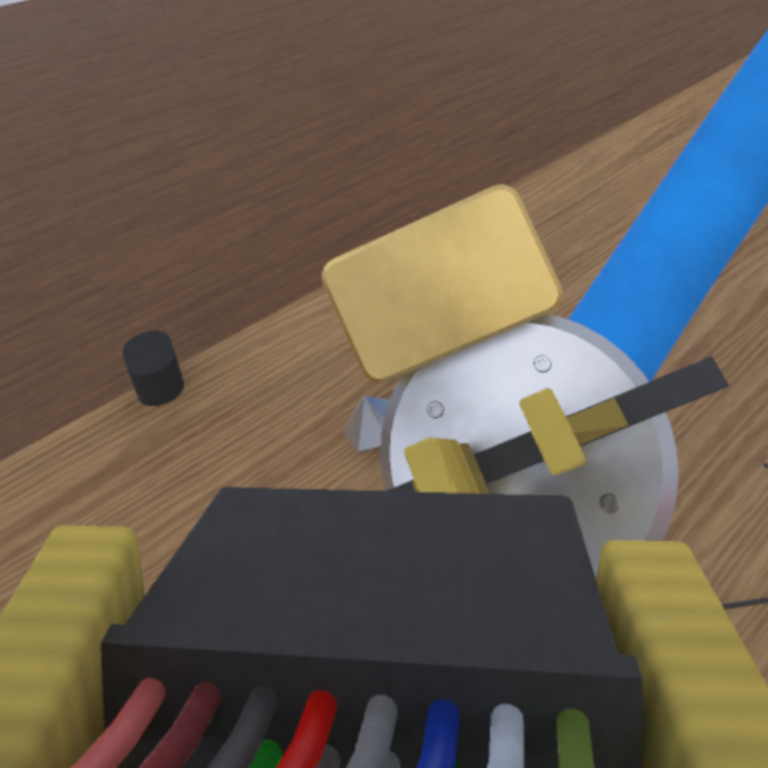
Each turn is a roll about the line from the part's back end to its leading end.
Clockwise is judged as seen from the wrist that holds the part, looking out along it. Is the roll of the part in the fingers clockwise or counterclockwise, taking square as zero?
counterclockwise
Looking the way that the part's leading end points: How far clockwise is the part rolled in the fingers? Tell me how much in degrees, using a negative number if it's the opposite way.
-4
